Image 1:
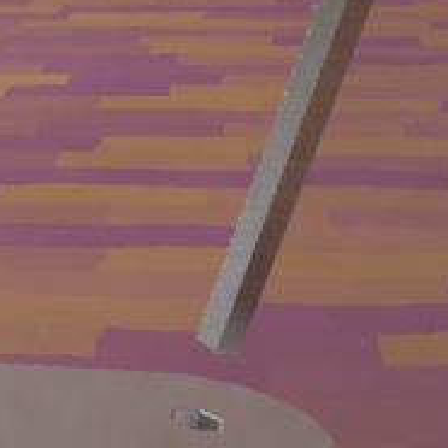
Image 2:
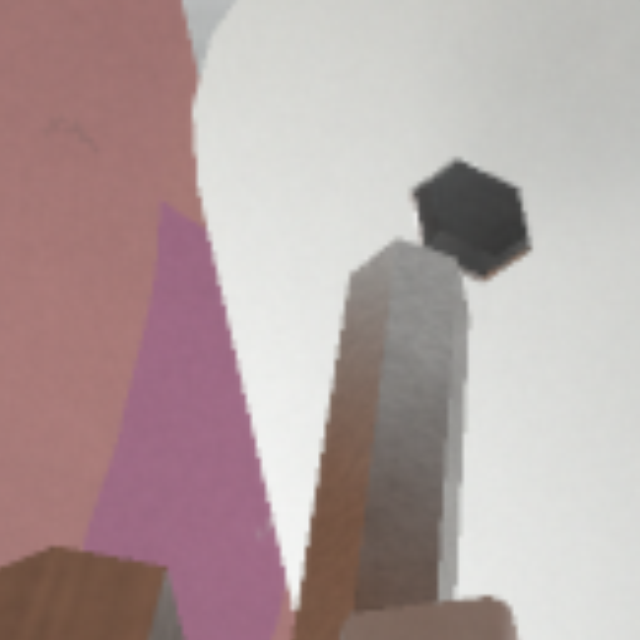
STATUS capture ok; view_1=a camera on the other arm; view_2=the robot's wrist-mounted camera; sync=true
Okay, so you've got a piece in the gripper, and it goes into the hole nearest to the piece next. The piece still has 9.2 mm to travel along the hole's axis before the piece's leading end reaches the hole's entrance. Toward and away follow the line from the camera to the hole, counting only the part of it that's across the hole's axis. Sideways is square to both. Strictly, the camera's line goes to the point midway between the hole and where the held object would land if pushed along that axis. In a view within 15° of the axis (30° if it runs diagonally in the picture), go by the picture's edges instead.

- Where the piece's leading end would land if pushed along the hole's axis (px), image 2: [468, 208]

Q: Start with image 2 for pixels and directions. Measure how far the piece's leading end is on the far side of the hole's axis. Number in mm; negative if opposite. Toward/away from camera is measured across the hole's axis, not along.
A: 0

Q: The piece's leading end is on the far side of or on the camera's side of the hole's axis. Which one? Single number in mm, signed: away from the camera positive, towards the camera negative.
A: 0

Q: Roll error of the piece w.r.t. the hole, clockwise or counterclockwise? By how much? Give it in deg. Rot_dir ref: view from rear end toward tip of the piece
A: 0°
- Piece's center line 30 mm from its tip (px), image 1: [307, 103]
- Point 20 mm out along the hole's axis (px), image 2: [330, 420]
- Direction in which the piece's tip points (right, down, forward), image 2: [0.12, -0.27, 0.95]
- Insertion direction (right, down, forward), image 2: [0.38, -0.31, 0.87]

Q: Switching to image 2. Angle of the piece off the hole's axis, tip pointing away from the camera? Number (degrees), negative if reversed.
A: +11

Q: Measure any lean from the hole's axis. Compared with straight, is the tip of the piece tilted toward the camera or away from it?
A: The tip is tilted 11° away from the camera.

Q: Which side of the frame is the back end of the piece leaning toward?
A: Right

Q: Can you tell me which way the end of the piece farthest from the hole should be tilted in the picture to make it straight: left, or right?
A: Left
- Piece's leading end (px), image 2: [409, 292]
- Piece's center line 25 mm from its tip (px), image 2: [380, 581]
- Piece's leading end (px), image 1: [218, 341]
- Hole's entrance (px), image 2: [469, 220]
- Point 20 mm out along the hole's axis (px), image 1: [233, 246]
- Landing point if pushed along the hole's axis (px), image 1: [202, 419]
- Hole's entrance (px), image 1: [196, 419]
